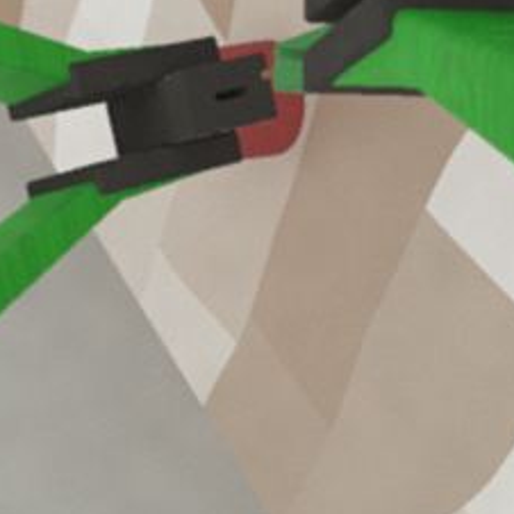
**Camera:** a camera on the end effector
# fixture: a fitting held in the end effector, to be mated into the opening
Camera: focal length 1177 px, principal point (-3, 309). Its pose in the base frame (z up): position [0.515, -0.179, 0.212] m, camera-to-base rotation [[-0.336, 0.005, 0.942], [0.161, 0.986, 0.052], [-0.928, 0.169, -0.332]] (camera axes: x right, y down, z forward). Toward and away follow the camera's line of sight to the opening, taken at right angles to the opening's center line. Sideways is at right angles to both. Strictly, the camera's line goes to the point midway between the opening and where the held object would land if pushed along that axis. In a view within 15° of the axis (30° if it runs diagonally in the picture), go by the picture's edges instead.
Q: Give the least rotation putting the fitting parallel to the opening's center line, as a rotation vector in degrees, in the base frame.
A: [0, -2, 1]

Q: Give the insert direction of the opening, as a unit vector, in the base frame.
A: [1.00, 0.00, -0.02]

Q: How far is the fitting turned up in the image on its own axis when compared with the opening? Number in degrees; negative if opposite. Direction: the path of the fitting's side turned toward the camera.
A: 16
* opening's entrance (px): (231, 93)
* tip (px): (276, 76)
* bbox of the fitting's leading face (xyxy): [260, 71, 292, 80]
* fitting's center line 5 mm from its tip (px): (294, 70)
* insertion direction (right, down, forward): [-0.32, 0.00, 0.95]
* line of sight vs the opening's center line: 32°
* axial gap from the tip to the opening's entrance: 13.8 mm
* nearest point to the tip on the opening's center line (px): (277, 77)
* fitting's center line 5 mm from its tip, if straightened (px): (295, 69)
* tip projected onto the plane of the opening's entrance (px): (230, 92)
